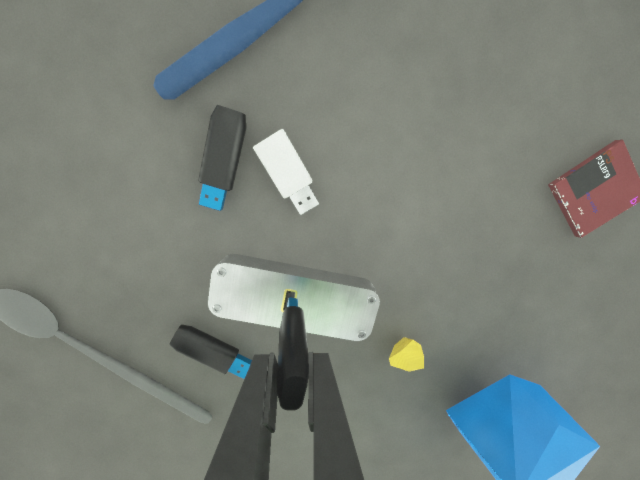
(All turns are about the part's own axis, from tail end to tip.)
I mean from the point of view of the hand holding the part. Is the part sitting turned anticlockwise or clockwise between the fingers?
clockwise
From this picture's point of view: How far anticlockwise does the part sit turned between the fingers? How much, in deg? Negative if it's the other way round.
-13
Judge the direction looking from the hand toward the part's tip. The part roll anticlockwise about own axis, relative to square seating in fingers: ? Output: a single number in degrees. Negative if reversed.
-13
